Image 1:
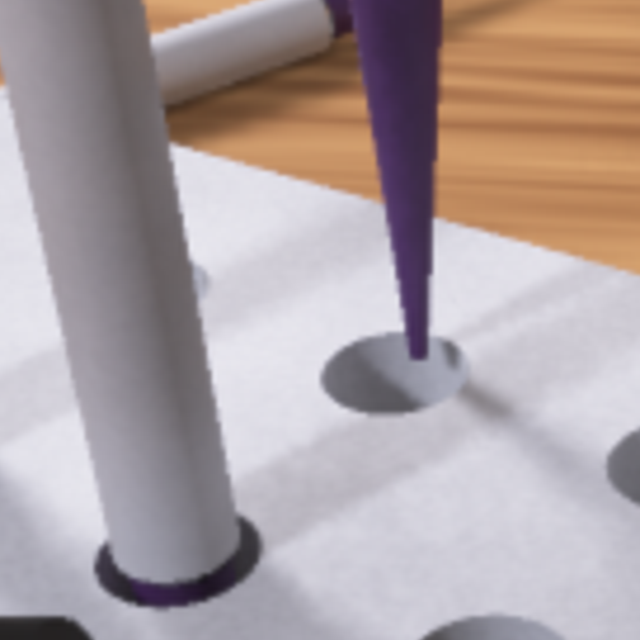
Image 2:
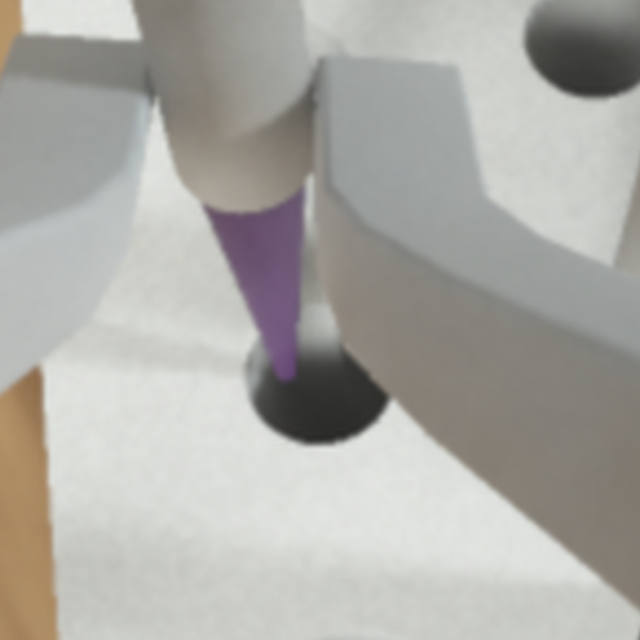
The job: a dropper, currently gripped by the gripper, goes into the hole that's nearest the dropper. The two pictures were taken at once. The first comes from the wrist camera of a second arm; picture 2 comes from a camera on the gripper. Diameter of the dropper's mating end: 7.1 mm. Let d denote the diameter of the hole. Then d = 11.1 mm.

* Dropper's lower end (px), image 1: (418, 355)
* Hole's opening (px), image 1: (395, 372)
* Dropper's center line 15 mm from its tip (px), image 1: (407, 174)
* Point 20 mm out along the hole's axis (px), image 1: (365, 124)
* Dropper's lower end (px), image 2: (286, 371)
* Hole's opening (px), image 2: (320, 373)
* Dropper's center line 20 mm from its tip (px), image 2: (264, 253)
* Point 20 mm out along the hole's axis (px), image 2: (311, 265)
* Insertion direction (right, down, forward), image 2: [0.13, 0.54, 0.83]
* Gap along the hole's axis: 0 mm
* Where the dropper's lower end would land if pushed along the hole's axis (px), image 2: (286, 372)
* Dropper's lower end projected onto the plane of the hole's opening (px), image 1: (419, 357)
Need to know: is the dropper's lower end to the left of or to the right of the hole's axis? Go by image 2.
Left
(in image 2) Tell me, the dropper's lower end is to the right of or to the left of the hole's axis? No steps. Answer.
Left
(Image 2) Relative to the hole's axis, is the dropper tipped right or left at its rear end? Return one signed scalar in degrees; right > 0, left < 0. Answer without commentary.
-1
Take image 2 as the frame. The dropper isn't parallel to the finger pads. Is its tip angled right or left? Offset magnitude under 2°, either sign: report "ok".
Right
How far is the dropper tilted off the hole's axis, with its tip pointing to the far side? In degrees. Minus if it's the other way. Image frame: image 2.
-2
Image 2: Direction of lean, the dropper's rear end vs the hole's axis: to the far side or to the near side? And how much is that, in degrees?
Far side, 2°
